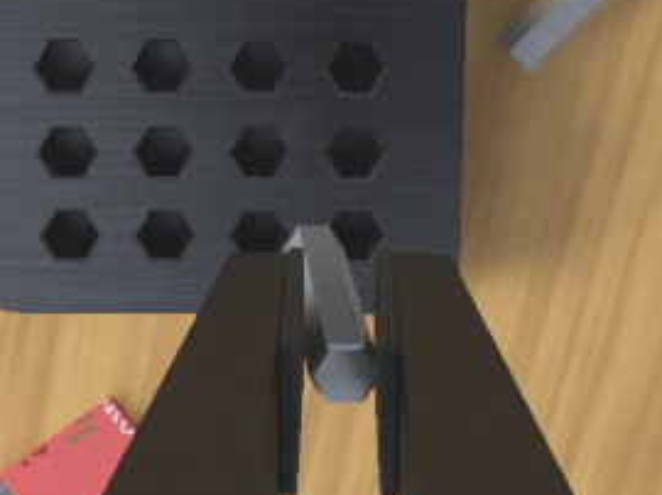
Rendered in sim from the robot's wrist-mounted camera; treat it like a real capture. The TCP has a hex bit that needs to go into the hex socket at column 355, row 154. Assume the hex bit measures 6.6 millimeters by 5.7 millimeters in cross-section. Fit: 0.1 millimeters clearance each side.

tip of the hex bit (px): (313, 248)
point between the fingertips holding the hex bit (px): (339, 312)
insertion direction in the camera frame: [0.02, -0.26, 0.97]
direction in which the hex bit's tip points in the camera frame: [-0.08, -0.26, 0.96]

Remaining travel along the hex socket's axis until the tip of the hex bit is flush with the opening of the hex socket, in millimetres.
Hard to tell from nearly end-on: roughly 12 to 31 mm. A side view would settle it.
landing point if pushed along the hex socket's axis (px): (315, 204)
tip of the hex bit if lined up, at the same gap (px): (356, 194)
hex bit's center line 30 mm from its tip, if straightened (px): (307, 352)

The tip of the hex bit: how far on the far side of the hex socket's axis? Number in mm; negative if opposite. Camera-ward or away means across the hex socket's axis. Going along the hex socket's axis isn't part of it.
+6.3

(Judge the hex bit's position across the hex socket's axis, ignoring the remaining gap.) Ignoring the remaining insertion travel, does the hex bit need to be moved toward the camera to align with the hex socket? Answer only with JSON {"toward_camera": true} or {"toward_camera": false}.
{"toward_camera": true}

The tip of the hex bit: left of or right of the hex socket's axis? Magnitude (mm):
left, 4.6 mm

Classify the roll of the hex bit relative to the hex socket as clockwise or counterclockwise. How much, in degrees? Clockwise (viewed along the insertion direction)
0 degrees

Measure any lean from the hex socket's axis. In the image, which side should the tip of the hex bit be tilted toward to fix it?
Right

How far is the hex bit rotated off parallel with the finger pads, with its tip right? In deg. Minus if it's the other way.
-6
